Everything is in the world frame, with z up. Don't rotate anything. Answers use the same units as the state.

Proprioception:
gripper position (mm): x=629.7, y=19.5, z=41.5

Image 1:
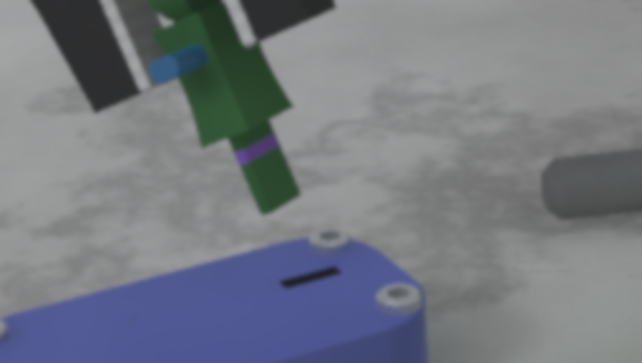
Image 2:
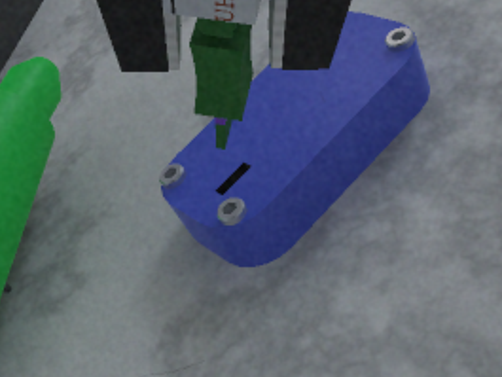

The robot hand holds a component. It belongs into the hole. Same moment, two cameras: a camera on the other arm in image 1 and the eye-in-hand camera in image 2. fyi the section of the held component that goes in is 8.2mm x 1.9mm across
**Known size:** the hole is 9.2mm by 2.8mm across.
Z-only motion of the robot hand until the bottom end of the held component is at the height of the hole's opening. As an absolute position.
x=629.7, y=19.5, z=29.8
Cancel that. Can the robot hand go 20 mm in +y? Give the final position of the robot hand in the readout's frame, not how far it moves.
x=629.7, y=39.5, z=41.5
